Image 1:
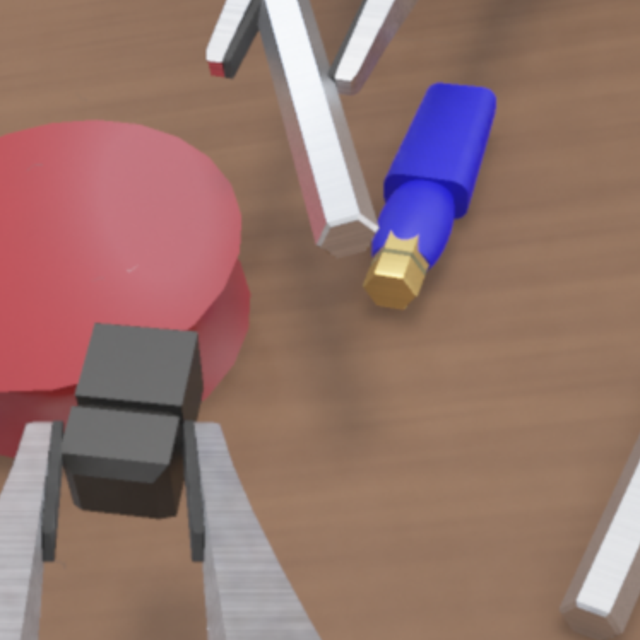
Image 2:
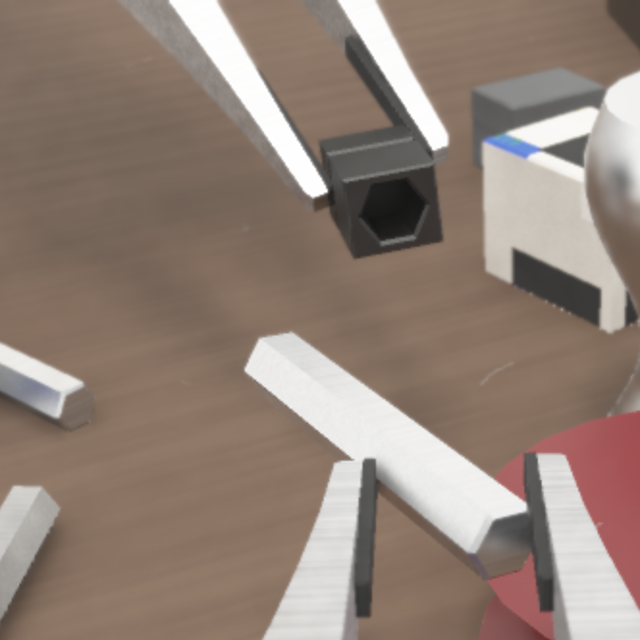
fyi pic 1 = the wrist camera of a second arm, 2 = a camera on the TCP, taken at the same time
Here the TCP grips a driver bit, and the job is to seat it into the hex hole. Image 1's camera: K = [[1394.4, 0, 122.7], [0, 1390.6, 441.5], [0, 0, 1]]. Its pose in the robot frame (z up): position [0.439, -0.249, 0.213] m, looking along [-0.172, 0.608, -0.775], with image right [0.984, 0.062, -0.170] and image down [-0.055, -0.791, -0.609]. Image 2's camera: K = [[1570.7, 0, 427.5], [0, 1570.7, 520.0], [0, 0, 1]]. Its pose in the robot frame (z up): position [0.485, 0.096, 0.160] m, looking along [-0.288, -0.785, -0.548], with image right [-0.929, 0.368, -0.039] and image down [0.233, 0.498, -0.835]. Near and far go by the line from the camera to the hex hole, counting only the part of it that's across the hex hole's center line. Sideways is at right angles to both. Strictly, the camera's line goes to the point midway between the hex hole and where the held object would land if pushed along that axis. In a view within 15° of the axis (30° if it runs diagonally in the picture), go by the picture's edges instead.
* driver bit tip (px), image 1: (348, 239)
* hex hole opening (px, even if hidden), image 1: (150, 353)
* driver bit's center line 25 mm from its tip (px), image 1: (317, 130)
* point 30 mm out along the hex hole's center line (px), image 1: (188, 199)
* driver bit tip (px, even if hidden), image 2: (274, 362)
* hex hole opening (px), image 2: (394, 211)
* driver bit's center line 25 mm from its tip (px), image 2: (361, 430)
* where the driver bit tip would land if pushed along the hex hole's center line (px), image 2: (247, 284)
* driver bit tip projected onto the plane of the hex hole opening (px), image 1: (323, 399)
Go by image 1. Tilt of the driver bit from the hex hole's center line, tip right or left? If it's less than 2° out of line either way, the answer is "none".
right
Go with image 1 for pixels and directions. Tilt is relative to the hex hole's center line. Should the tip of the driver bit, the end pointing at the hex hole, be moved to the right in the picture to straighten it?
No
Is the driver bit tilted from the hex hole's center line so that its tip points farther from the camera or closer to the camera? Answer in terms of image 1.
closer
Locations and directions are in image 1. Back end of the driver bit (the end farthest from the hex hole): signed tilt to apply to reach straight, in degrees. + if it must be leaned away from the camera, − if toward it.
-5°
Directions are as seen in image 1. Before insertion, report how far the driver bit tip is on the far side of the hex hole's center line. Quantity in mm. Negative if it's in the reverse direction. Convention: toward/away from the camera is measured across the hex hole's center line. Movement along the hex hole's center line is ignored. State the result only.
3
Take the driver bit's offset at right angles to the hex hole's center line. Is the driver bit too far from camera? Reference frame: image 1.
Yes
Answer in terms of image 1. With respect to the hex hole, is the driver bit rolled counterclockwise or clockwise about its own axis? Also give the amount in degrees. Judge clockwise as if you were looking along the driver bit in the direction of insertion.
9° clockwise
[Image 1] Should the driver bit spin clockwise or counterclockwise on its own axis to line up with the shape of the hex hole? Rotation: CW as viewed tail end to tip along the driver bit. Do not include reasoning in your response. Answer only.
counterclockwise
